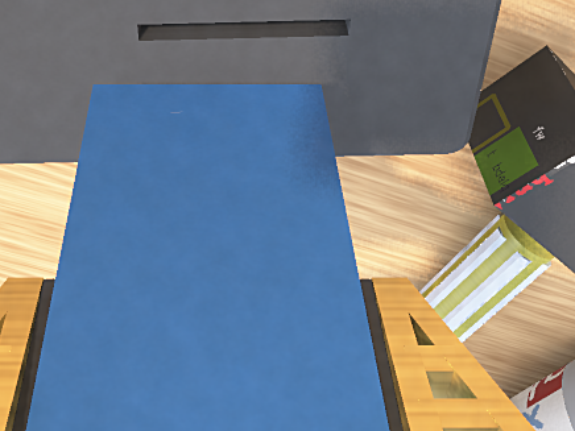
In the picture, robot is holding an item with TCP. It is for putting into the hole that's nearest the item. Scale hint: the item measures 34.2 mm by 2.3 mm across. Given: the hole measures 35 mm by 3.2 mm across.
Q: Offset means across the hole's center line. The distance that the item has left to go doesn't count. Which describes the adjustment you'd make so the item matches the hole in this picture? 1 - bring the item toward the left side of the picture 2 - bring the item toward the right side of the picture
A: 2
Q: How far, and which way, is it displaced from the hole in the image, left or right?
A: 6.1 mm left
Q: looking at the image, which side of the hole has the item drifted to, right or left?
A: left
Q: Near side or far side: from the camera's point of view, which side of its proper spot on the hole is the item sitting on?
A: Far side
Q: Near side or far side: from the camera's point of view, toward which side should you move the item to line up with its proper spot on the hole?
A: Near side
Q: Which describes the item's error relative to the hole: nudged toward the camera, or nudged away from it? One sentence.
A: It's nudged away from the camera.
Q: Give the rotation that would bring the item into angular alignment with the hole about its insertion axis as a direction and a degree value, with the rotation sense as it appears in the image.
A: anticlockwise 2 deg
